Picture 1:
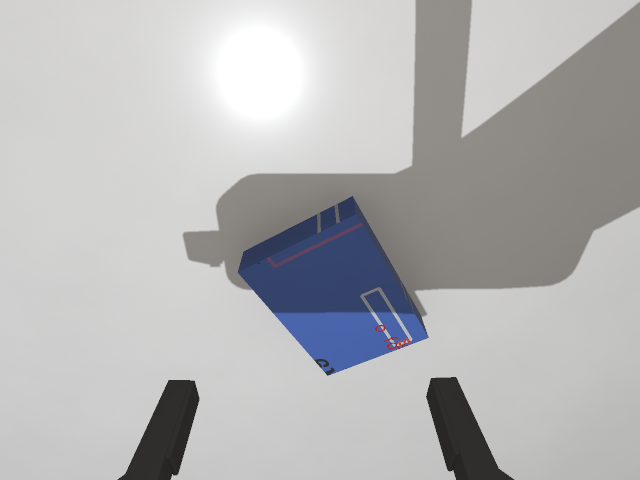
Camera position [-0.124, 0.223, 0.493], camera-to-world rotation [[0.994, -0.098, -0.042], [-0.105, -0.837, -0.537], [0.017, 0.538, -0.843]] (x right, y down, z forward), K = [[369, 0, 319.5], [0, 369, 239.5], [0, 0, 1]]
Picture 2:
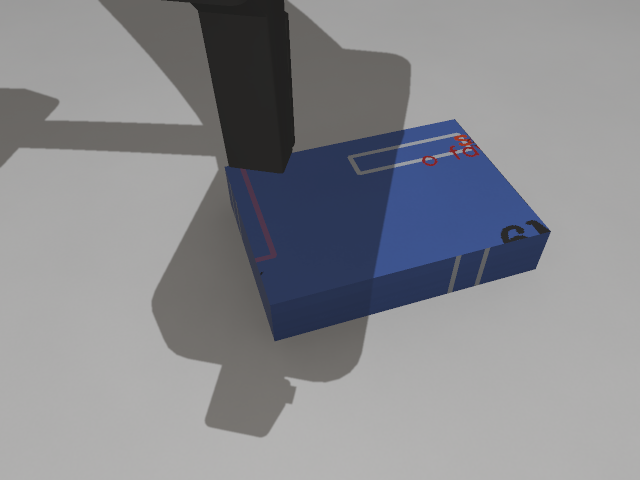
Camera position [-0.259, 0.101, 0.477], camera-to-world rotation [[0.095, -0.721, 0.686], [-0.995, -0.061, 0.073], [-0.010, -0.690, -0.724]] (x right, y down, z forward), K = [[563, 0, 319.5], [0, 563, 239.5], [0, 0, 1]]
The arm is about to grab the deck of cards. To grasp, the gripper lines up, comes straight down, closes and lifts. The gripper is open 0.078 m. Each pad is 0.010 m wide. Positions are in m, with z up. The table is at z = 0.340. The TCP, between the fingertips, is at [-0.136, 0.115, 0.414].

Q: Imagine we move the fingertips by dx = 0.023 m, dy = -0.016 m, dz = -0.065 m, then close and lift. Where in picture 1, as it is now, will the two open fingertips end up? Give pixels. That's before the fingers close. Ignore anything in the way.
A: [284, 292] and [438, 291]

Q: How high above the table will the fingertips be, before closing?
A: 0.010 m

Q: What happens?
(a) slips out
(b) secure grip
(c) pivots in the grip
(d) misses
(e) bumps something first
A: e
